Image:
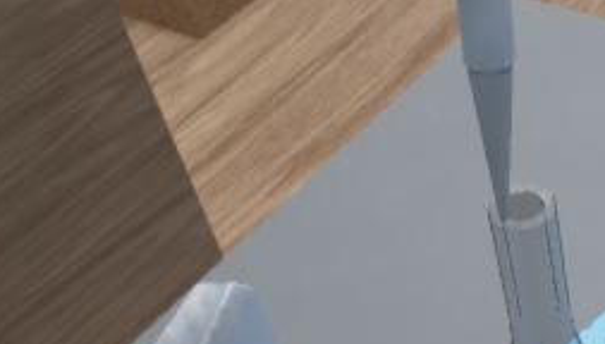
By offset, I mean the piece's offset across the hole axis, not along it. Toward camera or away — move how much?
8.6 mm away from the camera.

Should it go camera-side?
No.

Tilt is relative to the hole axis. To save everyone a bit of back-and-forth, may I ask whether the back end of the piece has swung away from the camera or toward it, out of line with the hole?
Away

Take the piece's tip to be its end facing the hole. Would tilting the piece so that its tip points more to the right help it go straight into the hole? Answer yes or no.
yes

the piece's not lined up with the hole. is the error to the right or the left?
to the left

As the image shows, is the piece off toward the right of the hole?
No
